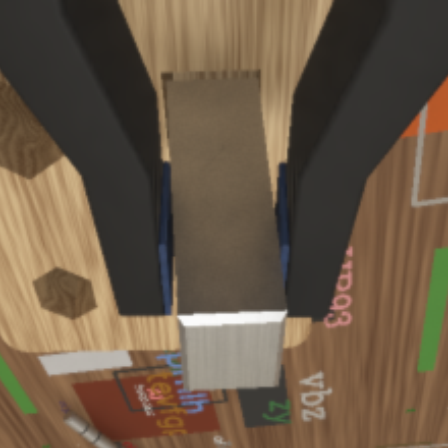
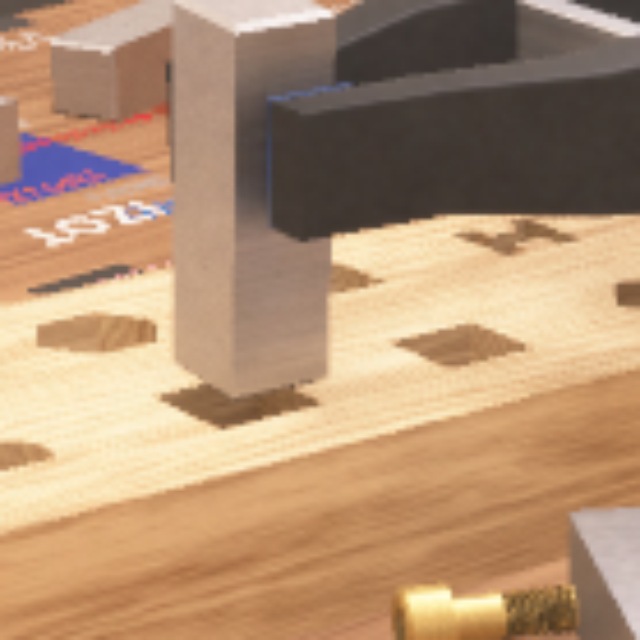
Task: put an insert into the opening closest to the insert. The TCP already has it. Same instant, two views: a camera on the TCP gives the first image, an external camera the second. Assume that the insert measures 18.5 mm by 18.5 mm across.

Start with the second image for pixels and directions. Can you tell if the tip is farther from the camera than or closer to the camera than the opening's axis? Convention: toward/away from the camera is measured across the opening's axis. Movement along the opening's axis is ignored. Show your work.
The second image: tip at (250, 375), opening at (238, 400)
The first image: tip at (212, 123), opening at (212, 123)
Let g be the gap along the axis, d the offset away from the second image's camera, and s the offset to the right in the second image
s ≈ 2.1 mm
In the second image it looks 4.1 mm out along the axis: 0.94 g + 0.33 d = 4.1
In the first image it looks -0.1 mm across the axis (right is positive): -0.87 d + 0.5 s = -0.1
Solving: g = 3.9 mm, d = 1.3 mm
Answer: farther
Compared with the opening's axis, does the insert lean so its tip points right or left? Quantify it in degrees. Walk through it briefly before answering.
Tip at (250, 375)
50 mm back along its center line: (253, 86)
If it were straight, that would be at (242, 81)
The difference has a component of 11.3 px right
At about 6.27 px/mm, that's 11.3 / 6.27 = 1.8 mm
Its rear end leans asin(1.8 / 50) = 2° that way, so its tip points left
Answer: 2° left
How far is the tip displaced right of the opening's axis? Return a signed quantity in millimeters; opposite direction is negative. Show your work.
Tip at (250, 375), opening at (238, 400)
Gap along the axis ≈ 3.9 mm
Pushed straight in, it lands at (251, 397)
Its miss has a component of 12.5 px right
Scale that way ≈ 6.06 px/mm
Offset = 12.5 / 6.06 = 2.1 mm
Answer: 2.1
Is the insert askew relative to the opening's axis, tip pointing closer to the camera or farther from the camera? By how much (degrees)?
3° farther
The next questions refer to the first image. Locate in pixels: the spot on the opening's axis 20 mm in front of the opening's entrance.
(211, 186)
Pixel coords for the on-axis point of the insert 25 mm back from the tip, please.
(219, 205)
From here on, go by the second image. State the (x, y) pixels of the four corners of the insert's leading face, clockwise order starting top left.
(182, 368), (265, 349), (318, 381), (234, 401)
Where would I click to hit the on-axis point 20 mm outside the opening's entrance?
(235, 285)
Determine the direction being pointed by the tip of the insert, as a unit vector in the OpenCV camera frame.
[-0.02, 0.90, 0.44]
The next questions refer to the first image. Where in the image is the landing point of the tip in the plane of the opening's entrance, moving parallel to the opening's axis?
(212, 111)
